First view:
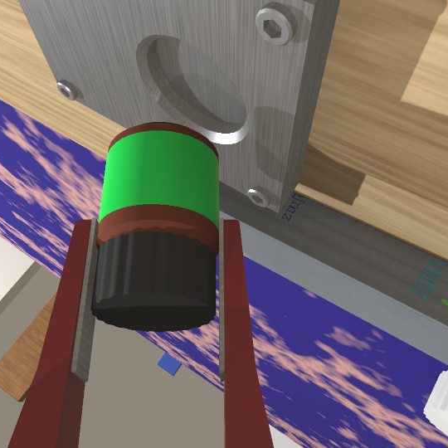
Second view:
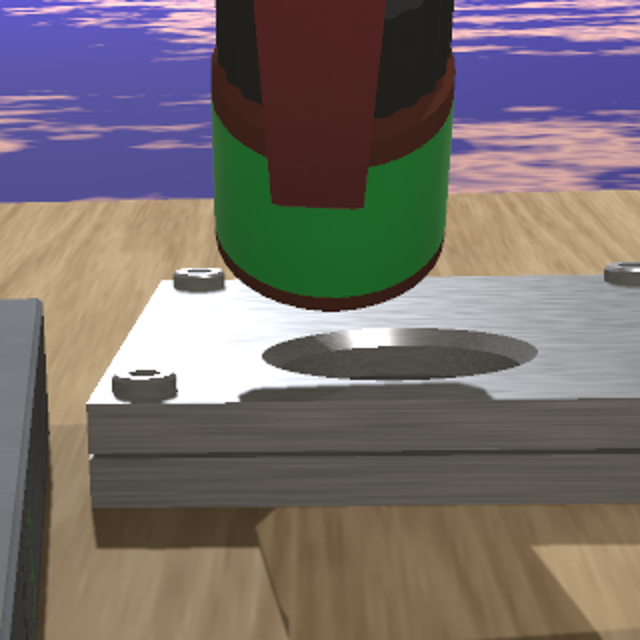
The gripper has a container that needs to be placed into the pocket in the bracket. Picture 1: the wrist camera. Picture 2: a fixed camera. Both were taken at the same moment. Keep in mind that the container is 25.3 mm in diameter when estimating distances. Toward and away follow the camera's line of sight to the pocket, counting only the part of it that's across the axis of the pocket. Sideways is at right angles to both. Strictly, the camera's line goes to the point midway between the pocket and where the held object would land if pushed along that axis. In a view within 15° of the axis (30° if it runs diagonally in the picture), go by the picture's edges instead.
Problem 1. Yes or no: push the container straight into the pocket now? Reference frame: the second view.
No. Swing the container's rear end 2° to the left and 34° further from the camera, pivoting on its leading end. Move the container 8 mm to the right. Then push it straight in.
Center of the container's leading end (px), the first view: (164, 152)
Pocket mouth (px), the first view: (191, 94)
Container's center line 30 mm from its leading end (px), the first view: (156, 272)
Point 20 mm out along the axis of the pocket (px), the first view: (137, 157)
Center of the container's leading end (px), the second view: (329, 245)
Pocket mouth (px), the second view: (399, 352)
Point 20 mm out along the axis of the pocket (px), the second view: (397, 173)
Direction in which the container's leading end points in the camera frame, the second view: [-0.01, 0.63, 0.77]
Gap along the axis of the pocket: 12 mm
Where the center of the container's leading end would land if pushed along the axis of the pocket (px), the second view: (331, 354)
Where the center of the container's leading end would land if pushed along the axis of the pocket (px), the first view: (194, 115)
